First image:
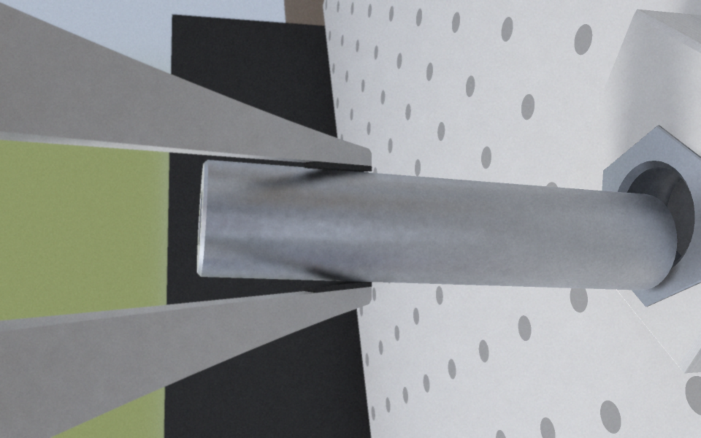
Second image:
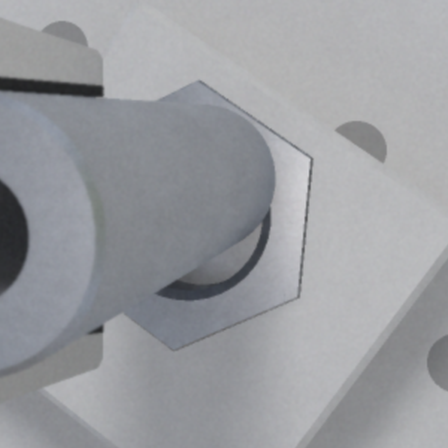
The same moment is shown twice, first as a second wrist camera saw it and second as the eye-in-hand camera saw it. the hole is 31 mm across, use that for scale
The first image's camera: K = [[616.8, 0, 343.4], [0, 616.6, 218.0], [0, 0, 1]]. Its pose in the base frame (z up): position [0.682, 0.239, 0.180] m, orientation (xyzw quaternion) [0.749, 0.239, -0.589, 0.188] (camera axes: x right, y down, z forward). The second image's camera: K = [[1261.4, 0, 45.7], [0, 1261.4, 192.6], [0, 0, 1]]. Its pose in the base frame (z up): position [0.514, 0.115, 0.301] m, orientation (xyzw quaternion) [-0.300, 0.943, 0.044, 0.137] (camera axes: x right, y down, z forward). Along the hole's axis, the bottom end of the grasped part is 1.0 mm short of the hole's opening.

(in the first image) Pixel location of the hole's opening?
(650, 217)

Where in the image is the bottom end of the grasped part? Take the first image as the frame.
(639, 241)

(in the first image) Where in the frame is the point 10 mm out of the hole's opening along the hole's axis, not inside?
(622, 217)

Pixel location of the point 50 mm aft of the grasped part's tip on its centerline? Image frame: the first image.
(496, 234)

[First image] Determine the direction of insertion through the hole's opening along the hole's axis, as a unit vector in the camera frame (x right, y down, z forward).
[0.97, 0.00, 0.24]

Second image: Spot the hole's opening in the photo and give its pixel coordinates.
(185, 216)

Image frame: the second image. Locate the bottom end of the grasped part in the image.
(201, 178)

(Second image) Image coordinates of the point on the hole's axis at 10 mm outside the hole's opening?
(176, 216)

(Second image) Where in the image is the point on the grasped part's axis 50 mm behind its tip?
(146, 191)

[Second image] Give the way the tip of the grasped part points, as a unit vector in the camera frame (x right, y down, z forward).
[0.30, -0.06, 0.95]

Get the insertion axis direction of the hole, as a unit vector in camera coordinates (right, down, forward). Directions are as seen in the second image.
[0.28, 0.00, 0.96]

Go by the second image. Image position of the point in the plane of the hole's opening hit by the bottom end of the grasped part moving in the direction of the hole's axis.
(202, 178)

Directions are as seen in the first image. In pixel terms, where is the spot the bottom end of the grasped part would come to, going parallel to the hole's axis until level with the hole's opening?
(642, 241)

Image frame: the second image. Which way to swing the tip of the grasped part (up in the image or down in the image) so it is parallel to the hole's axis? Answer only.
Down

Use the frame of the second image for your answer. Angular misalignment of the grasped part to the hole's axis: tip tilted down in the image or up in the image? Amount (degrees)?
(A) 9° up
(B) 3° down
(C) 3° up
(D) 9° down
C

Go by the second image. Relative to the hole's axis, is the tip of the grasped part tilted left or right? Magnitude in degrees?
Right, 1°

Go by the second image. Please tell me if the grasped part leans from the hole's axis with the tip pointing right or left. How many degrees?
Right, 1°

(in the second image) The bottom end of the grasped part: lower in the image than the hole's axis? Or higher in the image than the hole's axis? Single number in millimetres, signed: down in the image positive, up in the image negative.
-7.8

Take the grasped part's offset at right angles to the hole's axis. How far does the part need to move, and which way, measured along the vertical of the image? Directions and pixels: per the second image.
7.8 mm toward the bottom

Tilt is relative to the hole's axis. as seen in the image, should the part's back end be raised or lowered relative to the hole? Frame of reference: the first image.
it should be lowered.

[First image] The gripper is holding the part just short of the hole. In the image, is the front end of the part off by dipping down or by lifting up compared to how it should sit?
down

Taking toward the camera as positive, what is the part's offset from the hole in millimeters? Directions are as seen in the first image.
-3.5 mm

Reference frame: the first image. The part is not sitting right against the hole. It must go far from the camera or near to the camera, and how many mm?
Near to the camera, by 3.5 mm.

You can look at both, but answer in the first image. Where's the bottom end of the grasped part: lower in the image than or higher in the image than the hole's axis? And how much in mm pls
Lower, 7.7 mm

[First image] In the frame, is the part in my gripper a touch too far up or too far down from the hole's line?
down
